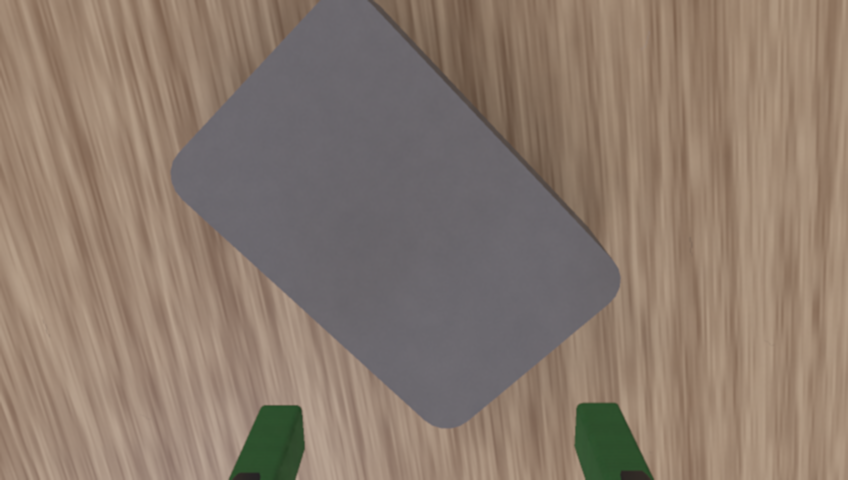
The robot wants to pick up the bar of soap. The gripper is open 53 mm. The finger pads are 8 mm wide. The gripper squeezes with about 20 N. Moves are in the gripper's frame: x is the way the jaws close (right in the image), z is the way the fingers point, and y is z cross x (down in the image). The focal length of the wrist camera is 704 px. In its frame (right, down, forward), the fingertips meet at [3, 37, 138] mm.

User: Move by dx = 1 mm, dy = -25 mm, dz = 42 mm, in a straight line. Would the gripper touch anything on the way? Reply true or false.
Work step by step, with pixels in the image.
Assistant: Path of the gripper's tip: [439, 426] to [440, 242]
Height above the table: 49 mm to 7 mm
After 28 mm, a finger hits the bar of soap at [561, 329].
Answer: true
